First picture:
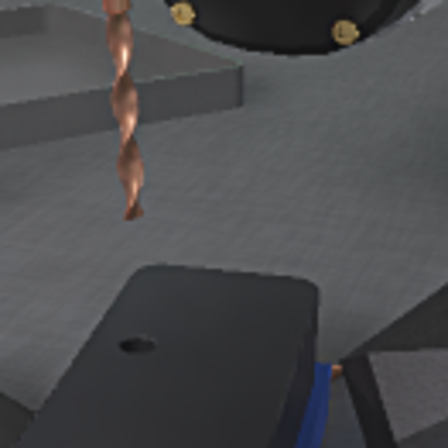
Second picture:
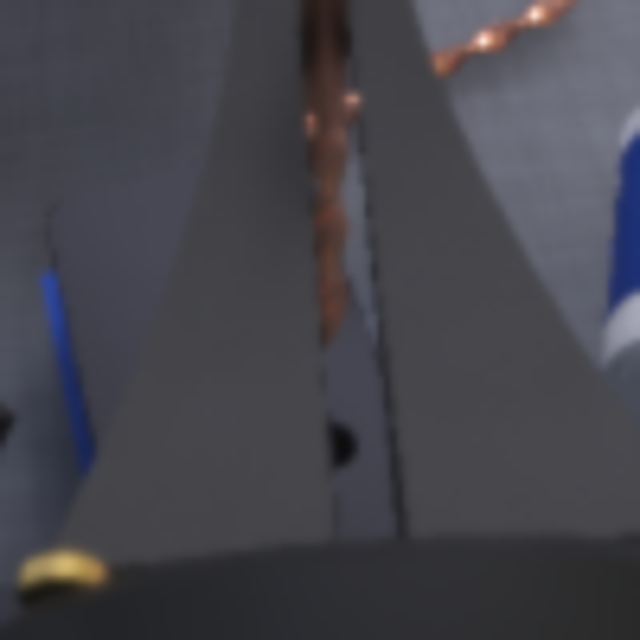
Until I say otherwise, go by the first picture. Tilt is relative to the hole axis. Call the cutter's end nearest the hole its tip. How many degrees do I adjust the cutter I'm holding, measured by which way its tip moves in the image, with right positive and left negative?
-3°
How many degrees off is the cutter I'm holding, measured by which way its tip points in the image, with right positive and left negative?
3°
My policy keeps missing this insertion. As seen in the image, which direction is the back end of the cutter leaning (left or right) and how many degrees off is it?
Left, 3 degrees
